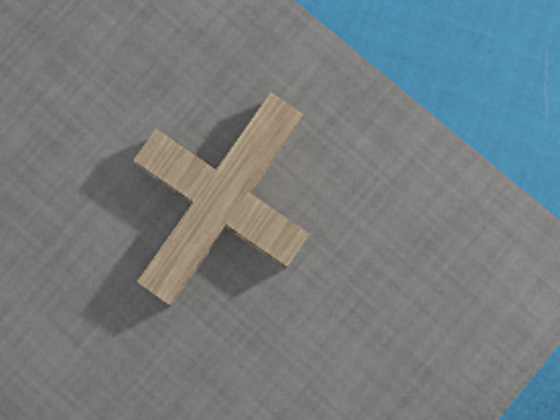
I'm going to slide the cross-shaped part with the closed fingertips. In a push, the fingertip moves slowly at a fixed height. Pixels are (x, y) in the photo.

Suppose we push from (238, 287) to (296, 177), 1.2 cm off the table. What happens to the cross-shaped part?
It slides, and turns counterclockwise by about 45° (seen from above).
